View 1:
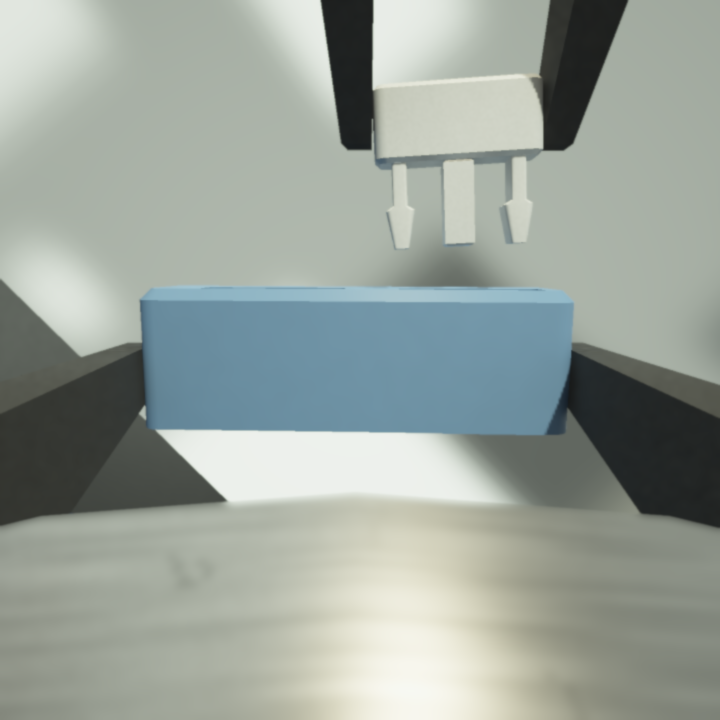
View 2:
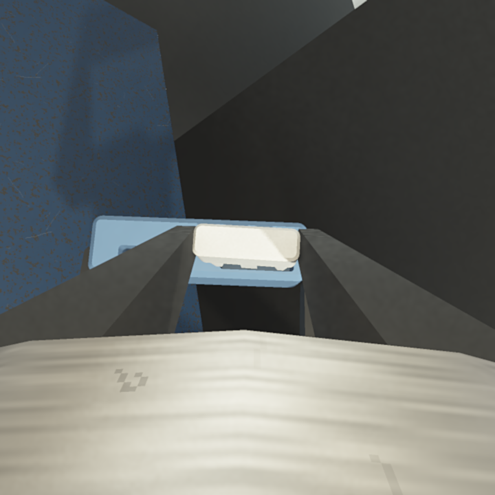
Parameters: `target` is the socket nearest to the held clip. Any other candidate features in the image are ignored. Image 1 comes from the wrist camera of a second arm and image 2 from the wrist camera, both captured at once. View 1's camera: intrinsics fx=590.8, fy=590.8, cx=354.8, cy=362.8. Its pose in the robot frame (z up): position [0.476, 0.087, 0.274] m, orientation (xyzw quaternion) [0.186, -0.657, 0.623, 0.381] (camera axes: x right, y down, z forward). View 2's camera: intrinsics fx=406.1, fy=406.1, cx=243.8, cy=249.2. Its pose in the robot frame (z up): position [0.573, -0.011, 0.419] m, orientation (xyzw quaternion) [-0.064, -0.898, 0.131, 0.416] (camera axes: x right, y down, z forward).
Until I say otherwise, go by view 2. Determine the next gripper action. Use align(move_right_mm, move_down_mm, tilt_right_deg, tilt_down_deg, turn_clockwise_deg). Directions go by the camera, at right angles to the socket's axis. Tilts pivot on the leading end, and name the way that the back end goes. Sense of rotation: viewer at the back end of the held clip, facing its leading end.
align(3.1, -0.9, 3, 0, -2)

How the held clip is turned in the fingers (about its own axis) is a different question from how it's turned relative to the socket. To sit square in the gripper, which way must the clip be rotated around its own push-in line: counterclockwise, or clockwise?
It must be rotated counterclockwise, by 2 degrees.

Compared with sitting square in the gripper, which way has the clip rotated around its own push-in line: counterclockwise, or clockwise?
It has rotated clockwise, by 2 degrees.

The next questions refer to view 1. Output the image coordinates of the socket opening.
x=469, y=289

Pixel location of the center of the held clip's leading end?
x=458, y=246

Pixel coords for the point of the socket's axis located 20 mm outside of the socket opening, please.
x=473, y=197

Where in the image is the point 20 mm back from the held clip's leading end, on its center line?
x=456, y=151

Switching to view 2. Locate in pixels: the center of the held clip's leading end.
x=250, y=258

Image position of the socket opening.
x=256, y=260

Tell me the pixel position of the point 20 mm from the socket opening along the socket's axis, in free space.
x=258, y=251

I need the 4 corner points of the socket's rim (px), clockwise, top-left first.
x=220, y=248, x=294, y=251, x=293, y=271, x=219, y=268

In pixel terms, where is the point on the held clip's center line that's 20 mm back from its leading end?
x=247, y=249

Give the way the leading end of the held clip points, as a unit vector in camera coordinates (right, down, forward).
[0.06, 0.19, 0.98]

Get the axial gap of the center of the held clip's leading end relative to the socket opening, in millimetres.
9.5

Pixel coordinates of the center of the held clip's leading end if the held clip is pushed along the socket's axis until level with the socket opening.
x=249, y=262

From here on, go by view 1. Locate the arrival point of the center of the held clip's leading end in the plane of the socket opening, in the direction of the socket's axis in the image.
x=456, y=289
